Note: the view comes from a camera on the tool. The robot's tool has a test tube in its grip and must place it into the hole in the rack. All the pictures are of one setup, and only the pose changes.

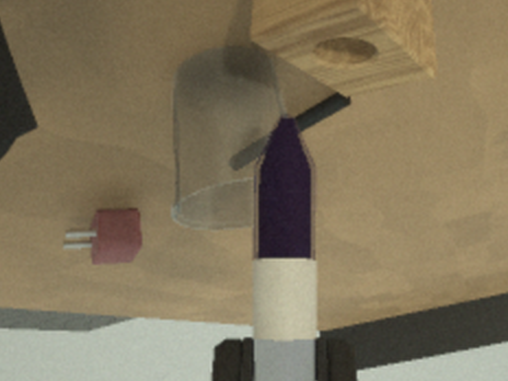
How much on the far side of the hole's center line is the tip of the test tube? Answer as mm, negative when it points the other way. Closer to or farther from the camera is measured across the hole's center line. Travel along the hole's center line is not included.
-0.7
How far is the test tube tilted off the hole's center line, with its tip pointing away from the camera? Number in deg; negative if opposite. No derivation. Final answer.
0

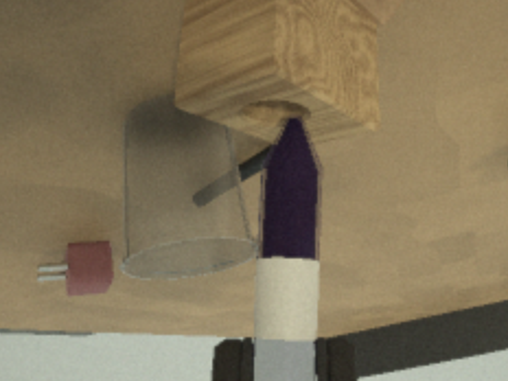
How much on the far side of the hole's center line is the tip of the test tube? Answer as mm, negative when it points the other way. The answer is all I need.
1.0
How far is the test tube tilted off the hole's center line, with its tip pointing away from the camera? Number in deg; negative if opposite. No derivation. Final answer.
0

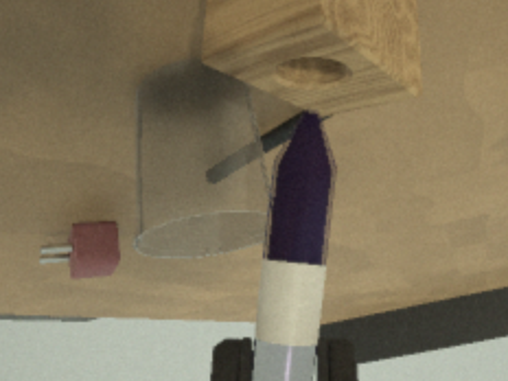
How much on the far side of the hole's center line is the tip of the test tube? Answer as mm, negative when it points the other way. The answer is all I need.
7.6
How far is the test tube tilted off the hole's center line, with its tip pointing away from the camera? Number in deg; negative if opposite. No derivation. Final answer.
-5

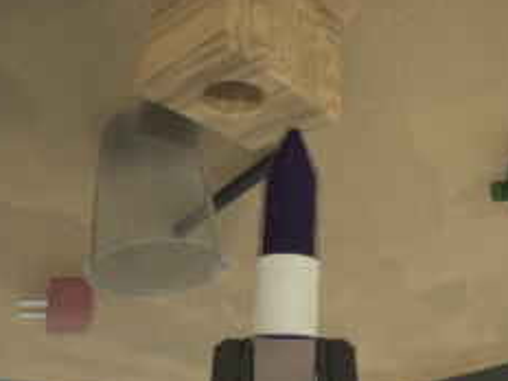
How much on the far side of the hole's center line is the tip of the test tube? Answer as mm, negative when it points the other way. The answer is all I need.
8.3
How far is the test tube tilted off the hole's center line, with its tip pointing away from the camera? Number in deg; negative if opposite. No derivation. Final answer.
-1

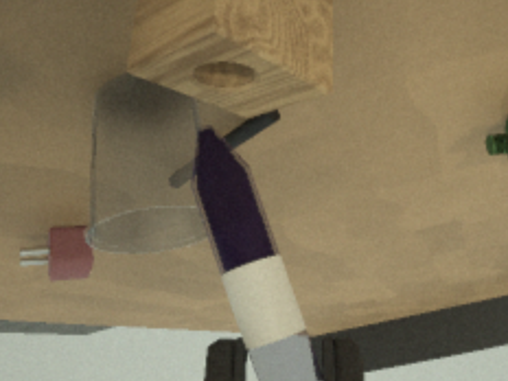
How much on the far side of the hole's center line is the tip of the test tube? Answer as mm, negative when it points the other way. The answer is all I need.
1.5

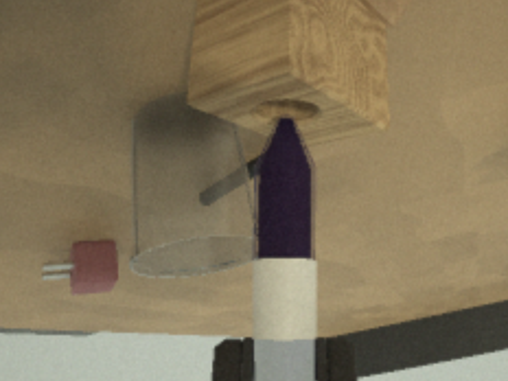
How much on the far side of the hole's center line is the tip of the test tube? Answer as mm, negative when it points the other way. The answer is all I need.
0.0
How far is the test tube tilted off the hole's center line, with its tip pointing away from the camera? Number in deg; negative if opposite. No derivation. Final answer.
0

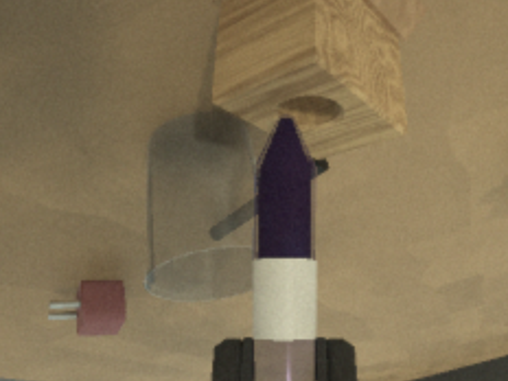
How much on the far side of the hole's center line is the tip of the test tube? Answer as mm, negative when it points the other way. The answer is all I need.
-2.0
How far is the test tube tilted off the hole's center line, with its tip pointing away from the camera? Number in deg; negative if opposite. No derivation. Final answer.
-8
